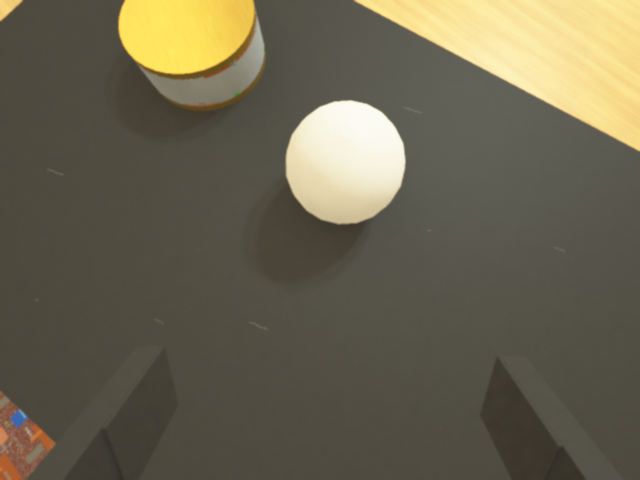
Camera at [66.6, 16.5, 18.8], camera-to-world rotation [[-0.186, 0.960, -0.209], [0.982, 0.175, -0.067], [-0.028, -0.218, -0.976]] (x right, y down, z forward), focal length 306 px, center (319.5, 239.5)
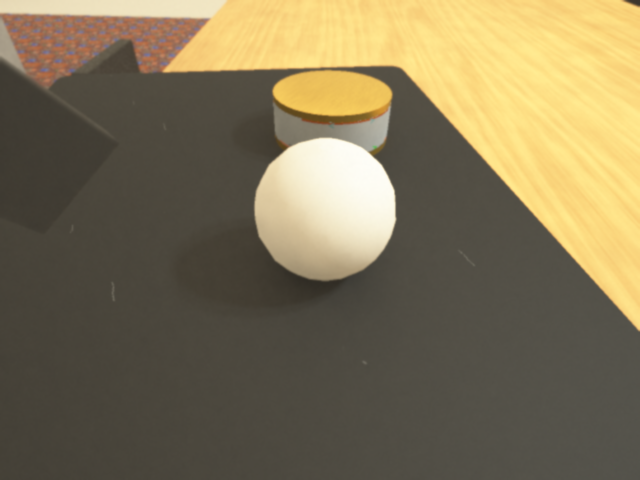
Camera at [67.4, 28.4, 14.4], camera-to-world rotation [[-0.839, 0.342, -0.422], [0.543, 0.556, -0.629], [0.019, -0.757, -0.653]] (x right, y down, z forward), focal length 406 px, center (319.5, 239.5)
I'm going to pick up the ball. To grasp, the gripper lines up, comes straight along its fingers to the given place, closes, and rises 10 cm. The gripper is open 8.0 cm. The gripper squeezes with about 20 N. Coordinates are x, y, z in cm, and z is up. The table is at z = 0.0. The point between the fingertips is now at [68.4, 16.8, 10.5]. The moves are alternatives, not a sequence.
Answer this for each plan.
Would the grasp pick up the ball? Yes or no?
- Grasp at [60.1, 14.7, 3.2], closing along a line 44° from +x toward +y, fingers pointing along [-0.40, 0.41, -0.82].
Yes
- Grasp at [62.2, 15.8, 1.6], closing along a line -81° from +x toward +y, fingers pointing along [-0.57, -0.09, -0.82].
No
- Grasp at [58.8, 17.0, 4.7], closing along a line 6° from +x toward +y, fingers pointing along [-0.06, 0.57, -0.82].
Yes
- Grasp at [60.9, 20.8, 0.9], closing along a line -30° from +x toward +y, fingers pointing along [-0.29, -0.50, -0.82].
No
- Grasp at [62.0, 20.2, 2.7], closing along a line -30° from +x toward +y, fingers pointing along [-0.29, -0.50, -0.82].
No
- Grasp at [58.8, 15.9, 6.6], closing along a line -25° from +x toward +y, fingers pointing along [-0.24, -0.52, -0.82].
No
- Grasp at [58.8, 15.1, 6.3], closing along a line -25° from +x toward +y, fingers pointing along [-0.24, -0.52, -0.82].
No
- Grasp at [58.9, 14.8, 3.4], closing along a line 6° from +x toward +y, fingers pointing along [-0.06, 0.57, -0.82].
Yes
